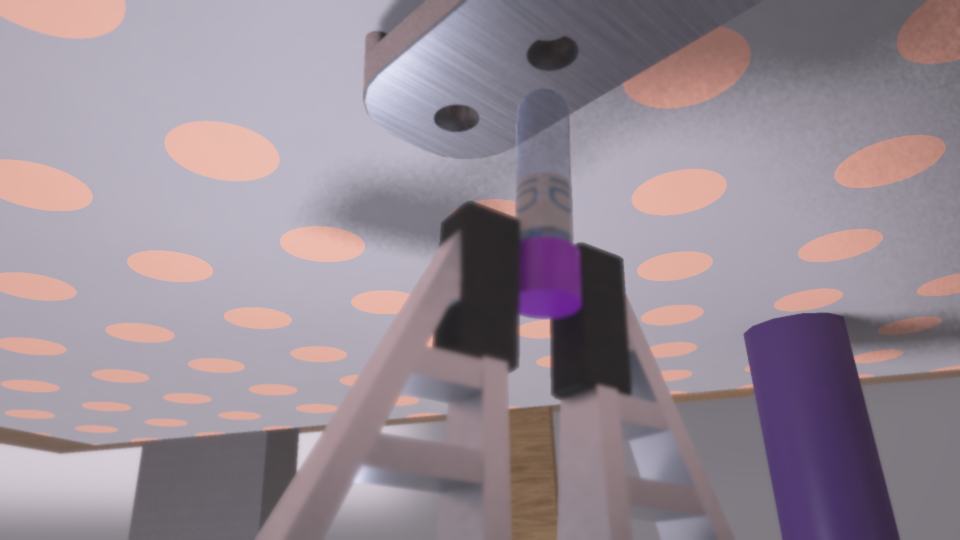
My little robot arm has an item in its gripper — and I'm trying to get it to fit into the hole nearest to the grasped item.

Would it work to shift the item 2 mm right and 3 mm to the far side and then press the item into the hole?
No. Tilt the item's rear end 3 degrees right and 4 degrees to the far side, pivoting on its tip. Then make that move, and push it straight in.
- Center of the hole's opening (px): [552, 53]
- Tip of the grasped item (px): [542, 96]
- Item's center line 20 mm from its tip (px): [543, 203]
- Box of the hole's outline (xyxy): [526, 34, 578, 70]
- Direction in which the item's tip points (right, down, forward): [0.03, -0.89, 0.45]
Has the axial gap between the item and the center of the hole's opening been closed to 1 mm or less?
No
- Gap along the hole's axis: 10 mm
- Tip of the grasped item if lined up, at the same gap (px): [557, 105]
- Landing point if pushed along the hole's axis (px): [538, 43]
